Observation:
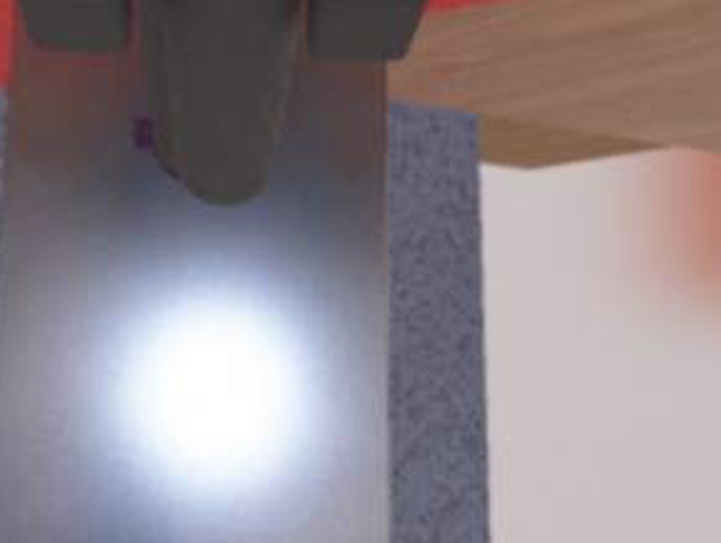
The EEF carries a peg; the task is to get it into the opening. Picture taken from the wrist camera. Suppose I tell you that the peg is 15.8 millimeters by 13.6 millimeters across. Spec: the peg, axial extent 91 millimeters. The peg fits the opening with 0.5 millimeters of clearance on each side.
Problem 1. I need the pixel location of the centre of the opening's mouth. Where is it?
(201, 134)
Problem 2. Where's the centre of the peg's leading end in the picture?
(224, 157)
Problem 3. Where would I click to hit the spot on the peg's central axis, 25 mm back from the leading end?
(226, 100)
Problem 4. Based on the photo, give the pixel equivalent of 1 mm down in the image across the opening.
7.0
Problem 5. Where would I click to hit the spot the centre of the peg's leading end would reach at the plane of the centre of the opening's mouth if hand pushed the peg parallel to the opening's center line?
(223, 167)
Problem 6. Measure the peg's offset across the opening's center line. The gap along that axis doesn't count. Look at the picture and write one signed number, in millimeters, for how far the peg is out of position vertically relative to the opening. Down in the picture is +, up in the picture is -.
+4.7 mm
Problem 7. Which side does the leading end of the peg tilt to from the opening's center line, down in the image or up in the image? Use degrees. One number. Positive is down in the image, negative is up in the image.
6.2
